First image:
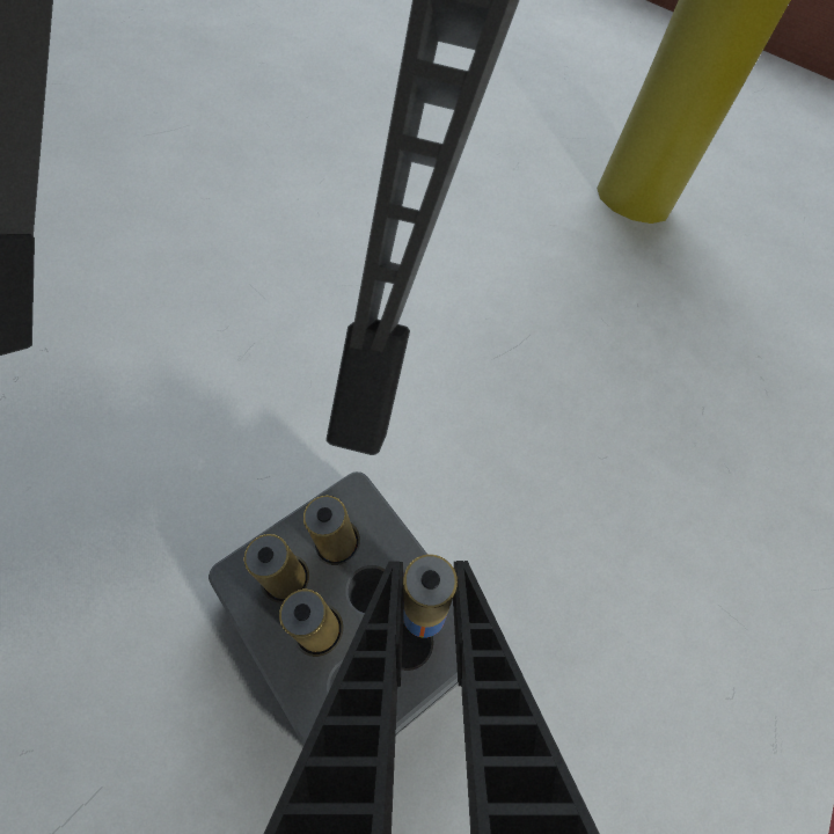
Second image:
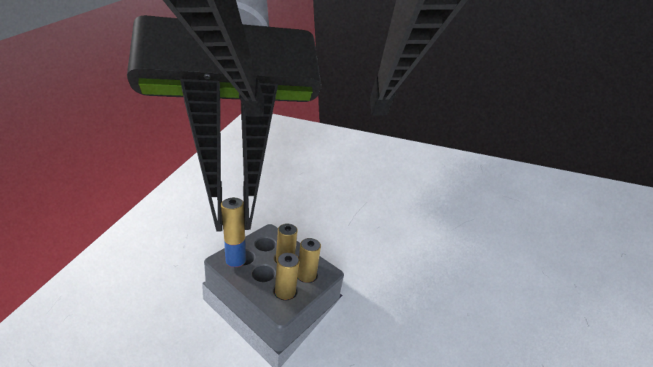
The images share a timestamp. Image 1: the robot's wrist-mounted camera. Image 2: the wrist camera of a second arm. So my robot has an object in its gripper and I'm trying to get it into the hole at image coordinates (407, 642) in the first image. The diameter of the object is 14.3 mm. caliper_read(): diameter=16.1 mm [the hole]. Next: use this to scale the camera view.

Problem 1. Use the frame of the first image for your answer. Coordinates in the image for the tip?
(424, 615)
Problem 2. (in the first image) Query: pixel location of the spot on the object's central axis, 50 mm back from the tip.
(430, 580)
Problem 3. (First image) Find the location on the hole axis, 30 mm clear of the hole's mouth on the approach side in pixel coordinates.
(404, 626)
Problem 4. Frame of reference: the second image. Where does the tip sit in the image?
(236, 260)
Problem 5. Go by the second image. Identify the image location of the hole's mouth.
(243, 256)
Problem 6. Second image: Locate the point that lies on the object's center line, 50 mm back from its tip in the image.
(232, 203)
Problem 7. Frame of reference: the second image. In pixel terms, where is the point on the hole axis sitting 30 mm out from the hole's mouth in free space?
(243, 225)
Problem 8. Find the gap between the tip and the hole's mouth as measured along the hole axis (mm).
4 mm
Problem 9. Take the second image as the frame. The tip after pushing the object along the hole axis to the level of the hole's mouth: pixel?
(236, 265)
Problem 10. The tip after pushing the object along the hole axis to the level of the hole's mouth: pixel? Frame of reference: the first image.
(424, 618)
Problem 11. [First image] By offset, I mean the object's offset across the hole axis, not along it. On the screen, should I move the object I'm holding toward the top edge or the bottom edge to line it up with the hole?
bottom
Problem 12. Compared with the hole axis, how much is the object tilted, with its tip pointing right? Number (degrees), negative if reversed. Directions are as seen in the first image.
-2
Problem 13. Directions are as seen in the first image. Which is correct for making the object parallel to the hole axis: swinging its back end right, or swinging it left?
Left
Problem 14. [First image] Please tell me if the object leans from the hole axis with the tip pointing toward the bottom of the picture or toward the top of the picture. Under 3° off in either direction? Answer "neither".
neither
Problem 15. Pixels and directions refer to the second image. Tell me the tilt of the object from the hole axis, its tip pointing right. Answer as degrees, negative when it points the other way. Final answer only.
2
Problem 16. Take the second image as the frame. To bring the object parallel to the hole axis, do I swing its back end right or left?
Right
